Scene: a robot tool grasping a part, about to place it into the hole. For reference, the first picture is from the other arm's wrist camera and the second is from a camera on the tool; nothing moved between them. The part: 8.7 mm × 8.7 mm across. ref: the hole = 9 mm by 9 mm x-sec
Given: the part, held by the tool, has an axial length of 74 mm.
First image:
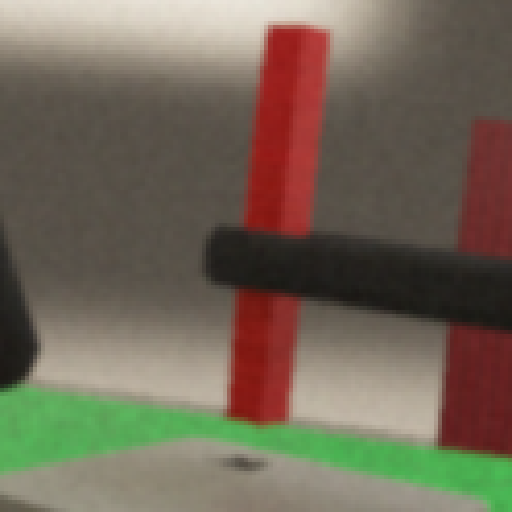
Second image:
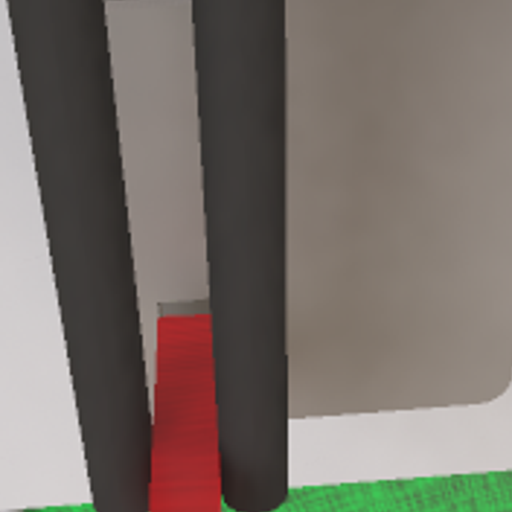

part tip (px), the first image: (257, 421)
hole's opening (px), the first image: (241, 462)
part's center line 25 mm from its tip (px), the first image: (269, 289)
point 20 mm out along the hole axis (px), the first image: (250, 359)
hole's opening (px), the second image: (189, 325)
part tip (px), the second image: (188, 339)
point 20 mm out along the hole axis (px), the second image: (189, 395)
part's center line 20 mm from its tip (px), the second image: (187, 414)
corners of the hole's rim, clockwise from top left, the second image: (158, 303), (214, 299), (219, 347), (165, 351)
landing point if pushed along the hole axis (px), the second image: (188, 310)
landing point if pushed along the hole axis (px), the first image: (253, 465)
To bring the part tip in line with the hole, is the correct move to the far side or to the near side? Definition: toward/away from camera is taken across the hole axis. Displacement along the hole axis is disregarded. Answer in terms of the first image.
far side
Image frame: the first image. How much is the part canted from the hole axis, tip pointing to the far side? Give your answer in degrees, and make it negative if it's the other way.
0
